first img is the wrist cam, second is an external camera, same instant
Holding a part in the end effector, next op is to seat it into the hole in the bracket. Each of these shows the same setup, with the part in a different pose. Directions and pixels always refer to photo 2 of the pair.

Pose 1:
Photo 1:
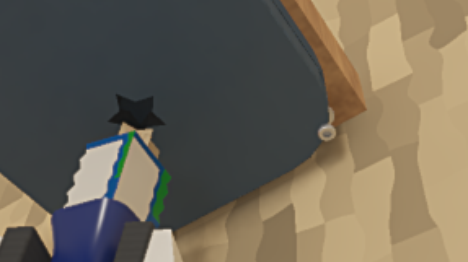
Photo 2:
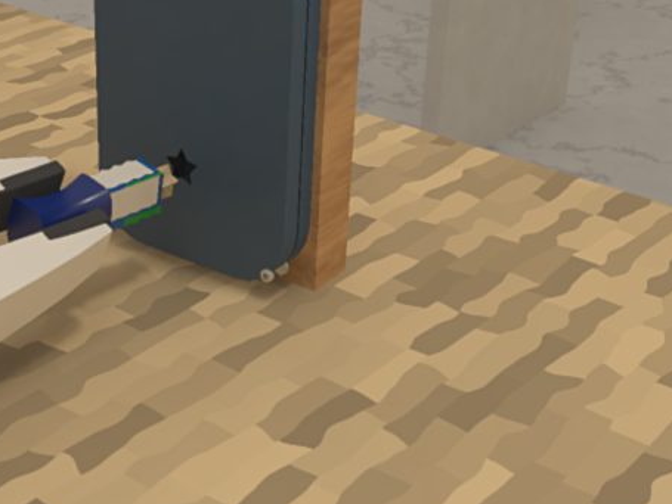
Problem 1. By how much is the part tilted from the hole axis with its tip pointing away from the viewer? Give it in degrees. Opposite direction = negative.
-7

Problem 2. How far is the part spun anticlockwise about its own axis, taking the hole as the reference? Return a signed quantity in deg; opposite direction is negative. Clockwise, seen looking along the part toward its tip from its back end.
-8

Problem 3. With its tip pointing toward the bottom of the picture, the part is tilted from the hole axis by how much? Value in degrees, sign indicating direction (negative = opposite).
5

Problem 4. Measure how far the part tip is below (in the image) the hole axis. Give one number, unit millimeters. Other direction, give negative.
1.1

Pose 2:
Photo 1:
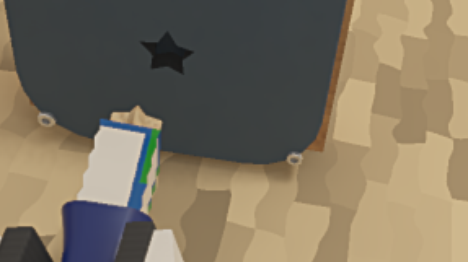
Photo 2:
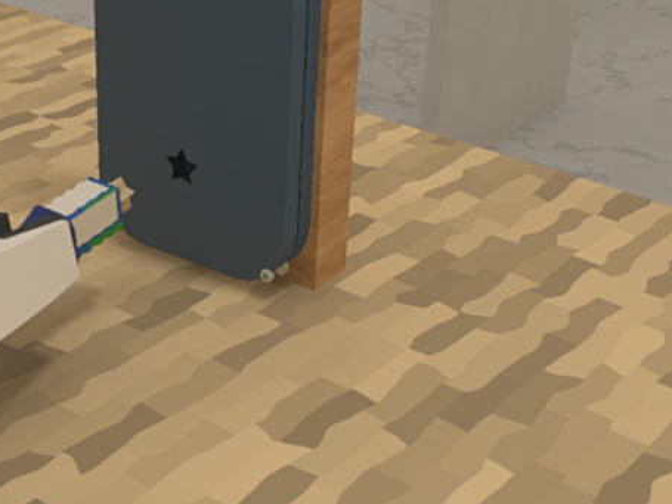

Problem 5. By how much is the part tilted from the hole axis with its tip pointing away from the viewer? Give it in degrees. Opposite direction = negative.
-4

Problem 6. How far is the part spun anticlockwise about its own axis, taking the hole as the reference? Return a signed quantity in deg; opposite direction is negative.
-2

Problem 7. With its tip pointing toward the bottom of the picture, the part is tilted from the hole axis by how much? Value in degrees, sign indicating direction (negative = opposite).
-6

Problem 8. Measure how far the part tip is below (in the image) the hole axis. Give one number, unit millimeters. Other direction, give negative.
-1.4
